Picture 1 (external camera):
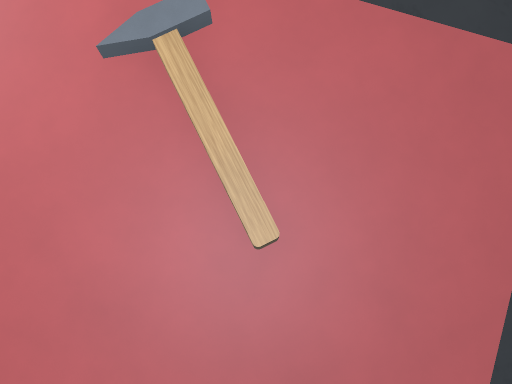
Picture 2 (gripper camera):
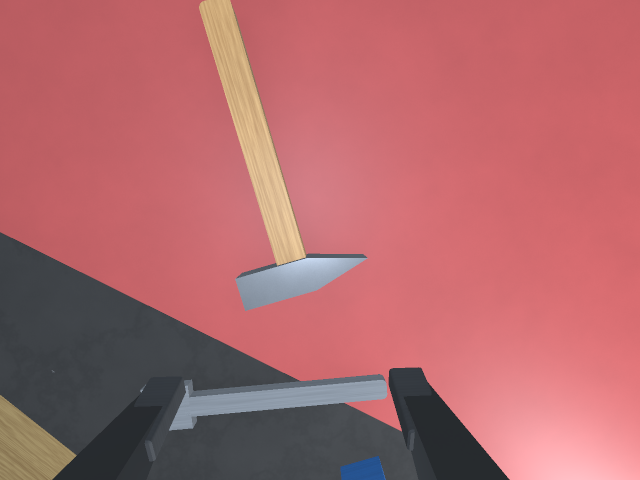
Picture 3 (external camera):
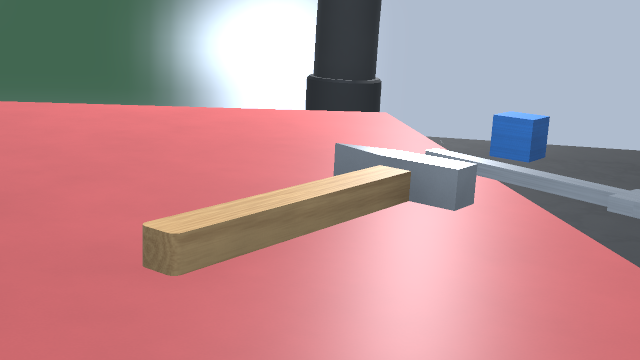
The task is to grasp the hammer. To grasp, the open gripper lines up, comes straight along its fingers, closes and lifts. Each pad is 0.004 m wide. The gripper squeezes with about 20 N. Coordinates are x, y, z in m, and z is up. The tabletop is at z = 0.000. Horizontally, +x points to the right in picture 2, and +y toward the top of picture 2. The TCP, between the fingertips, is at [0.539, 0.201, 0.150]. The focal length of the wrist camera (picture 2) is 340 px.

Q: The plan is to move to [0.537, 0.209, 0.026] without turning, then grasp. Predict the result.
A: The fingers miss it, and close on air.

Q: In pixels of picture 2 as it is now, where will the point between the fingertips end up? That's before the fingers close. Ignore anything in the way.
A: [298, 277]
